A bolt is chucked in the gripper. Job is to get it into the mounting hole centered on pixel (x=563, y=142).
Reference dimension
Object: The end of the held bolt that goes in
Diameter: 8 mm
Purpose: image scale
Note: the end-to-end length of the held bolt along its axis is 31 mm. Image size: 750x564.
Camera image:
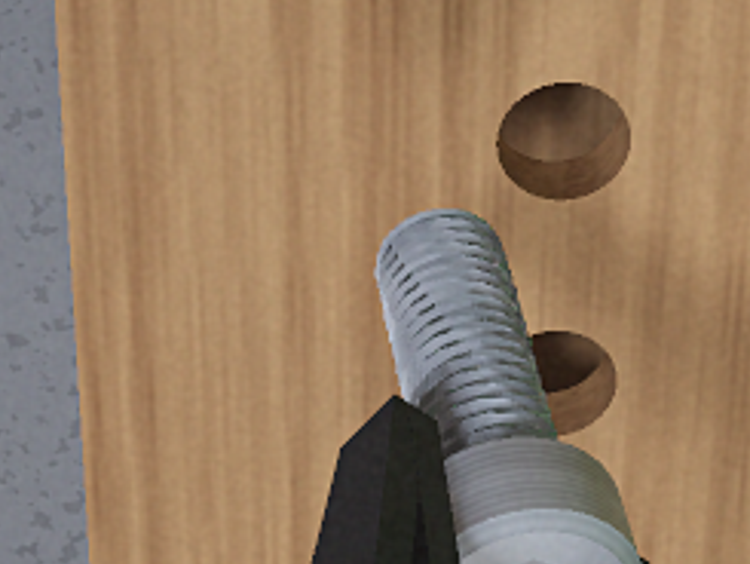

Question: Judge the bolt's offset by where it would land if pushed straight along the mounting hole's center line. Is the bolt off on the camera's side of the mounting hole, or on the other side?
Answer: the camera's side
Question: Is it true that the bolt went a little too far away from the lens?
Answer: No
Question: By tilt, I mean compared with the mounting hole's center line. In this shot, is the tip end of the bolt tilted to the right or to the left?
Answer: It's tilted to the left.
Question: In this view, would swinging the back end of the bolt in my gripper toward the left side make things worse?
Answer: No
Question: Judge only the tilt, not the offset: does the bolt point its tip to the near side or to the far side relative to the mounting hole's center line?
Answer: near side
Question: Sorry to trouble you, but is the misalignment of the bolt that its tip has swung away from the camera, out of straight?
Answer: No
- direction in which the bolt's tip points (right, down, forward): [-0.19, -0.55, 0.81]
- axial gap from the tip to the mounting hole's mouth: 14.5 mm
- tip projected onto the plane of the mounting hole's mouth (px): (426, 140)
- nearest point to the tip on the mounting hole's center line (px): (587, 258)
